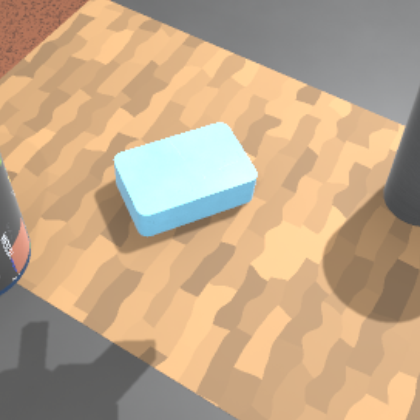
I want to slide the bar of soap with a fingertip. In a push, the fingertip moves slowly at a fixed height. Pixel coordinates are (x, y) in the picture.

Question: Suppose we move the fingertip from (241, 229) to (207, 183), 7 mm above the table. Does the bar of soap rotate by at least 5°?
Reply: Yes.
